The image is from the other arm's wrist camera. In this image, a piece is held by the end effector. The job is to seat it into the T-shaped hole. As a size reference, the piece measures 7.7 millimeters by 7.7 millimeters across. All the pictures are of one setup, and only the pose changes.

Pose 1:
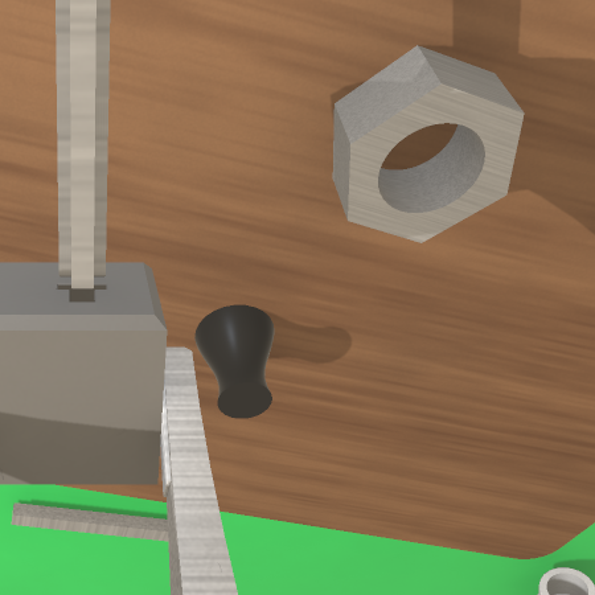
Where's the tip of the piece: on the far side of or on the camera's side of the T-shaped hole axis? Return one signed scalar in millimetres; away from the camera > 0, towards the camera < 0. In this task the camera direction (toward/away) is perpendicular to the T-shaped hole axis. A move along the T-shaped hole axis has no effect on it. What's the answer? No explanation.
-0.1

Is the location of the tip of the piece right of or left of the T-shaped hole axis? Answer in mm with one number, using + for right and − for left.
0.0
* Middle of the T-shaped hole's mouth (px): (82, 292)

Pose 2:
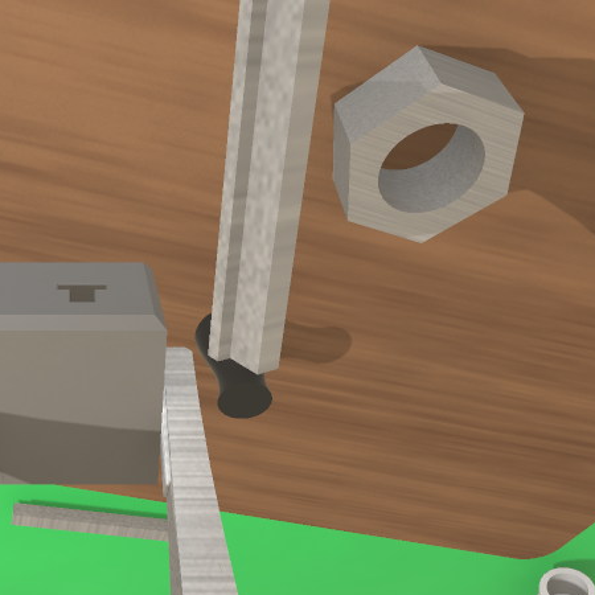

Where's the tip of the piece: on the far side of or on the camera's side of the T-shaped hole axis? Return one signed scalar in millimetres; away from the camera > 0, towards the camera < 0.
-23.9

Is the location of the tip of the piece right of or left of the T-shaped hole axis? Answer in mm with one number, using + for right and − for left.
+25.0
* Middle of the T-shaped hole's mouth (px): (82, 292)

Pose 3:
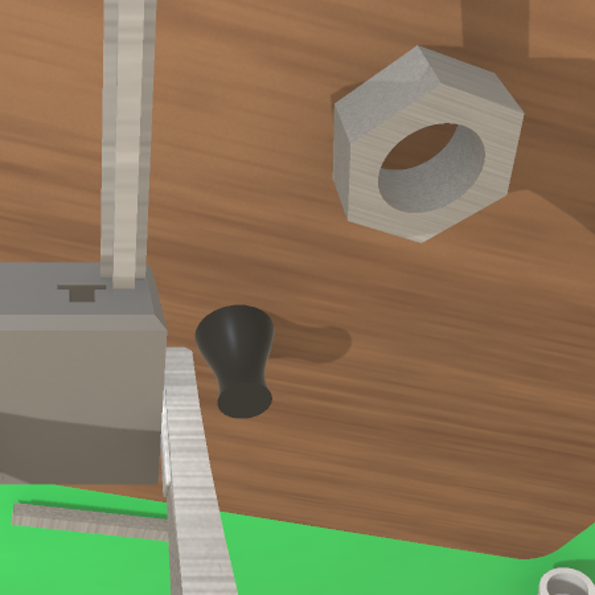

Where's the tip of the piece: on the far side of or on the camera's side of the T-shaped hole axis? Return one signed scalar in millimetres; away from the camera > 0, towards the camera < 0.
+3.8

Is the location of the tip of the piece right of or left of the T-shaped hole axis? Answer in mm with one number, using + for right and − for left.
+6.8
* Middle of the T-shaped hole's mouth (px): (82, 292)

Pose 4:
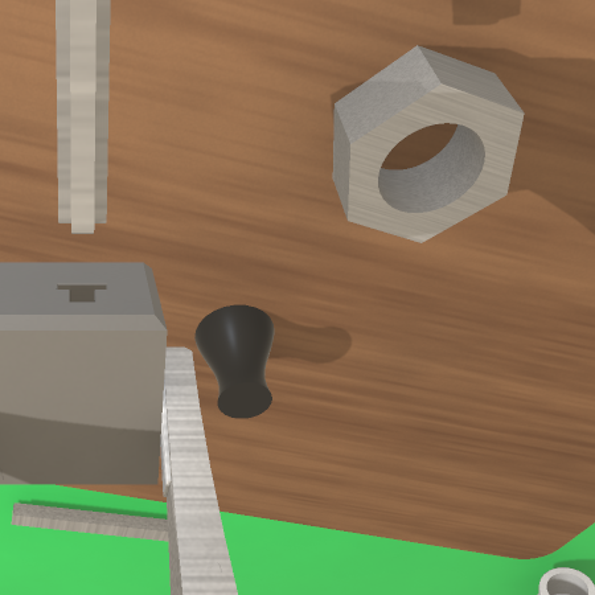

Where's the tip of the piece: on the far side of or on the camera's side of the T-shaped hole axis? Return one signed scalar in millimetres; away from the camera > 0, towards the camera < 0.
0.0

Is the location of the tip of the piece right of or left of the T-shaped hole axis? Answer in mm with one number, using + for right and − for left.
0.0
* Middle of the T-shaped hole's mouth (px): (82, 292)

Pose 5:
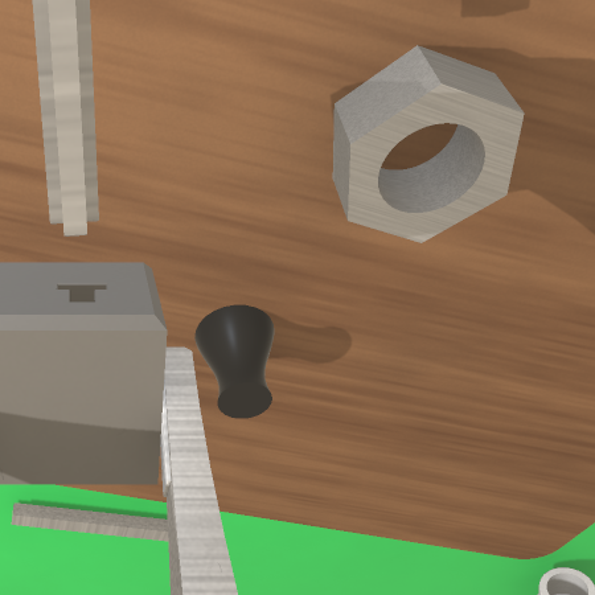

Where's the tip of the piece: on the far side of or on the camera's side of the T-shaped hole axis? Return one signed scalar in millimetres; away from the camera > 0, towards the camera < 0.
-2.5

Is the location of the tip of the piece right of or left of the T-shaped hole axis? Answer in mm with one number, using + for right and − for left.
-1.2
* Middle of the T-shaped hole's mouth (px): (82, 292)

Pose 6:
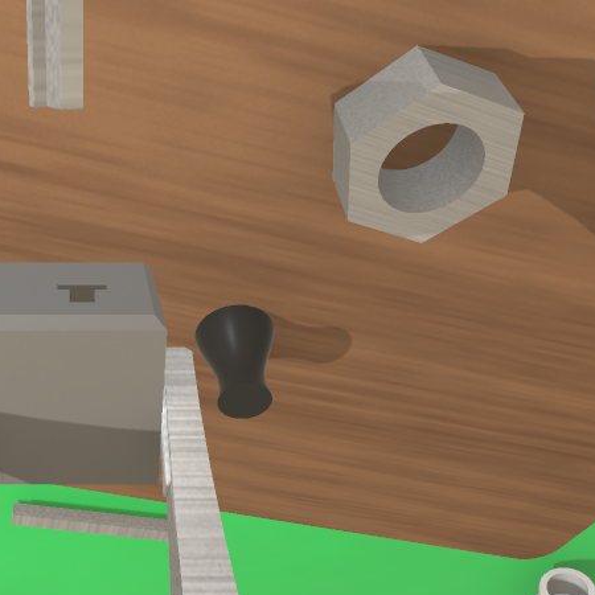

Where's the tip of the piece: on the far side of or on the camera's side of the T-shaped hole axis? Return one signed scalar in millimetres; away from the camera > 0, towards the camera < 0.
+6.0

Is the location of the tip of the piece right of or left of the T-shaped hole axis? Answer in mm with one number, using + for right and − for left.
-3.2
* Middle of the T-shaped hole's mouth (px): (82, 292)

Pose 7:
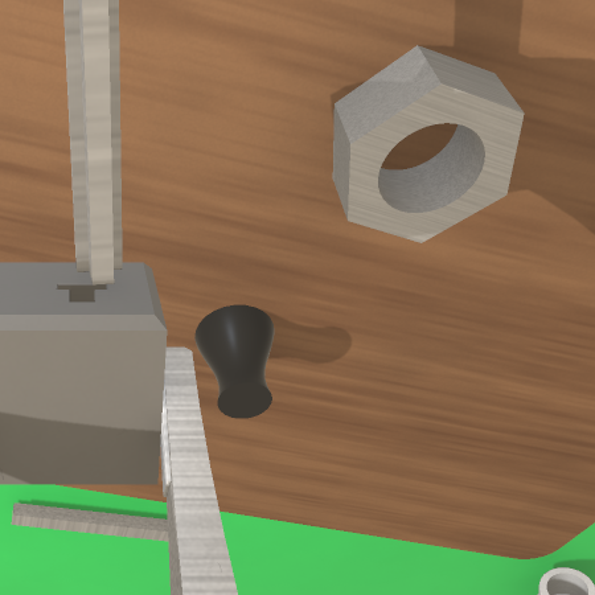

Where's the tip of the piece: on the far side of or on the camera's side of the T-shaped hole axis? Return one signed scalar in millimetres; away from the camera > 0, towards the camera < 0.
+2.7

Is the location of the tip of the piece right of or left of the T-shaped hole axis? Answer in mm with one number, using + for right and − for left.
+3.0
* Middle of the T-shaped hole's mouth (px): (82, 292)

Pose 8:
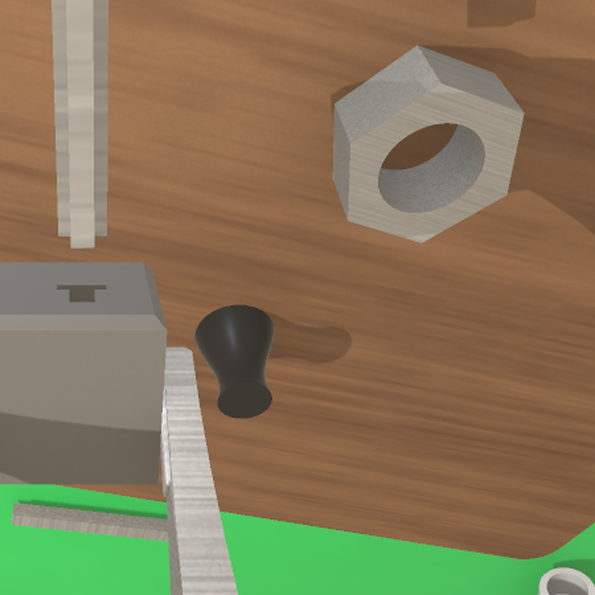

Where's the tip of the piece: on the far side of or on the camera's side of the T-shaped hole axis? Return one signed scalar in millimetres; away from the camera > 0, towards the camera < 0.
-2.7

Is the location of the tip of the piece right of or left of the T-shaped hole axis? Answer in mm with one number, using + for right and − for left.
0.0
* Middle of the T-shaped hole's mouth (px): (82, 292)
